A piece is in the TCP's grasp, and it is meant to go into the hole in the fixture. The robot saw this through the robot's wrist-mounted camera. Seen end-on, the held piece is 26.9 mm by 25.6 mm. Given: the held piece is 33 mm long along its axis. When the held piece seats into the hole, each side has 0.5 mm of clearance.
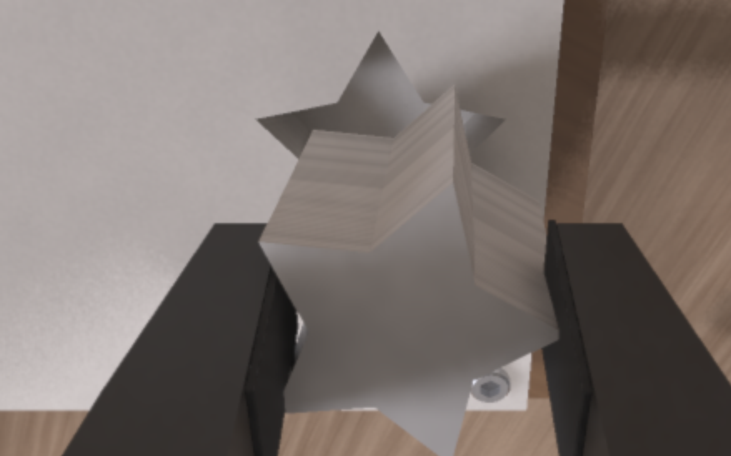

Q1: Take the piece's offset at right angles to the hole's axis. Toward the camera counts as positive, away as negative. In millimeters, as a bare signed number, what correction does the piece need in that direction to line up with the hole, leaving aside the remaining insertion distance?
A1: 3
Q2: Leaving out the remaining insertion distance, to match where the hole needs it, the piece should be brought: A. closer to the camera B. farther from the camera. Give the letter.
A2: A
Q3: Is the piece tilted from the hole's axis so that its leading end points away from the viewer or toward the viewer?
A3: away
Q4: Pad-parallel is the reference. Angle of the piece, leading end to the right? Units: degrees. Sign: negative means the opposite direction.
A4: 2
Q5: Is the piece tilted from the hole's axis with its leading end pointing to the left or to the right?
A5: right
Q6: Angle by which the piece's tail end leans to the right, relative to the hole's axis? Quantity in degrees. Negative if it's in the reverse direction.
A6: -3
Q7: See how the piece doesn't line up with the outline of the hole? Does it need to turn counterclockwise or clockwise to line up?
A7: counterclockwise
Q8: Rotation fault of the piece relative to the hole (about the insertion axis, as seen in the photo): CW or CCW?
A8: CW
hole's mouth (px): (381, 155)
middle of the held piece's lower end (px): (416, 200)
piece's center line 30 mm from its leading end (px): (402, 317)
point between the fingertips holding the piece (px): (418, 275)
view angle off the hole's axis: 28°
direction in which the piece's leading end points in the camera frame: [0.04, -0.45, 0.89]
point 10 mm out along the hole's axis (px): (378, 199)
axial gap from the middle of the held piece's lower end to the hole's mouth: 0.005 m
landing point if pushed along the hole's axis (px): (416, 179)
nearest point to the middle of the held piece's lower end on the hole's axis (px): (380, 176)
